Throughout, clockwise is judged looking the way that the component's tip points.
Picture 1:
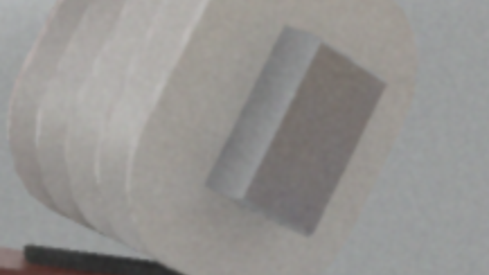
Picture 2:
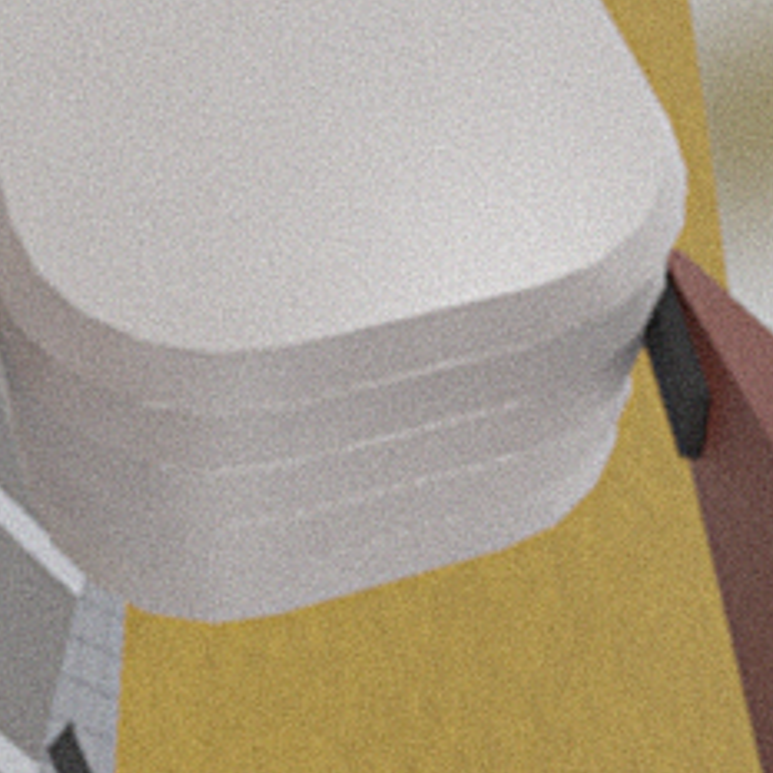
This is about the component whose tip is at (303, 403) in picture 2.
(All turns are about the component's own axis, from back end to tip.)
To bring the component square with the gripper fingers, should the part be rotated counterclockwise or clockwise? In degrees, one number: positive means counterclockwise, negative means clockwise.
-20

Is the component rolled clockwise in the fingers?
no
